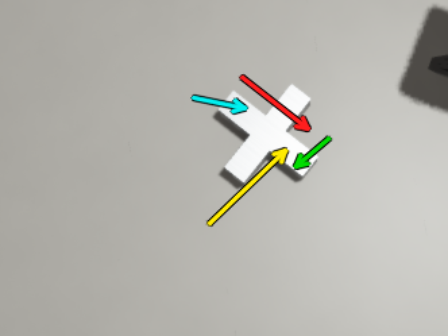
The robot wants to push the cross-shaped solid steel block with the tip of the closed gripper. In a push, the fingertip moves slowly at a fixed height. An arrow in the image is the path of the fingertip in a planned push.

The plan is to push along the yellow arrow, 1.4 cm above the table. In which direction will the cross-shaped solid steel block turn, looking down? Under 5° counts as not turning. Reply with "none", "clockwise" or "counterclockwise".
counterclockwise
